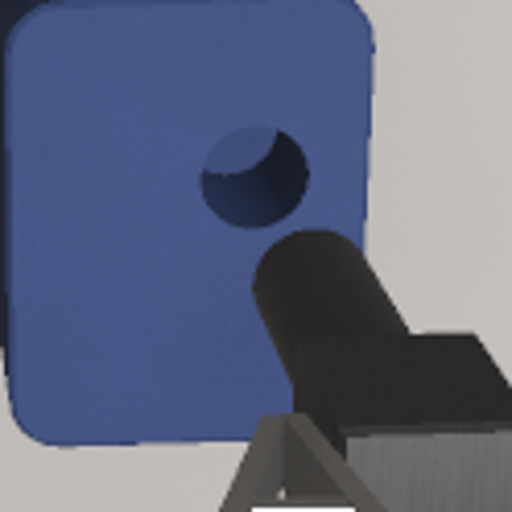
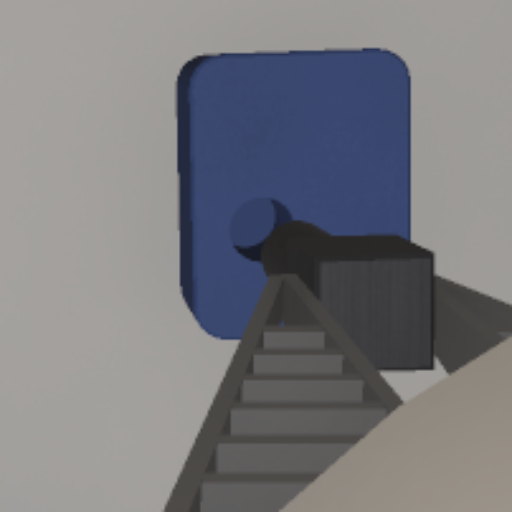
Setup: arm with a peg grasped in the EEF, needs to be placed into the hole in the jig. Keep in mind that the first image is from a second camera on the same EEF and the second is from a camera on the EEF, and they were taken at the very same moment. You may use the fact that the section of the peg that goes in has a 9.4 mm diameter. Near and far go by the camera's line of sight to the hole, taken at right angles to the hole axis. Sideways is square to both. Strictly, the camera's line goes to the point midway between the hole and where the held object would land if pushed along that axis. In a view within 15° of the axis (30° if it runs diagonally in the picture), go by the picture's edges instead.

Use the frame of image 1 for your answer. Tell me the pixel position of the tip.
(311, 284)

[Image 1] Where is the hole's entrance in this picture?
(254, 178)

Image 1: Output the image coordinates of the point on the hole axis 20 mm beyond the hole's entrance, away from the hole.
(293, 250)

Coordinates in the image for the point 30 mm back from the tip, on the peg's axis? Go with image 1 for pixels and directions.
(392, 439)

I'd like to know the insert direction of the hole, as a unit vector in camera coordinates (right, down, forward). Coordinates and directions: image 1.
[0.00, -0.37, 0.93]

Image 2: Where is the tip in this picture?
(296, 256)

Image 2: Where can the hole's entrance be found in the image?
(261, 229)

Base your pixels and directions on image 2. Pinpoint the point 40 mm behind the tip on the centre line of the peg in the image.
(371, 311)

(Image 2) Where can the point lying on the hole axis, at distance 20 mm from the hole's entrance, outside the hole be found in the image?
(286, 247)

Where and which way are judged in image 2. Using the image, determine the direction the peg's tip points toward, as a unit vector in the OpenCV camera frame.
[0.00, -0.12, 0.99]

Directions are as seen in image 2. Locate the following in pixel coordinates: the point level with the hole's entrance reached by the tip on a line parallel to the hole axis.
(261, 229)

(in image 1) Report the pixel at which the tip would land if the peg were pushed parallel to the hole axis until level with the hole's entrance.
(255, 177)

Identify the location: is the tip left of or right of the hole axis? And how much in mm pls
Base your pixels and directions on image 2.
0.0 mm

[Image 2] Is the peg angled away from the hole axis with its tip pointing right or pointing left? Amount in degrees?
0°

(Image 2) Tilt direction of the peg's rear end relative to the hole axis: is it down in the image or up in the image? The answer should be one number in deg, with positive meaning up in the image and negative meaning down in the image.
0
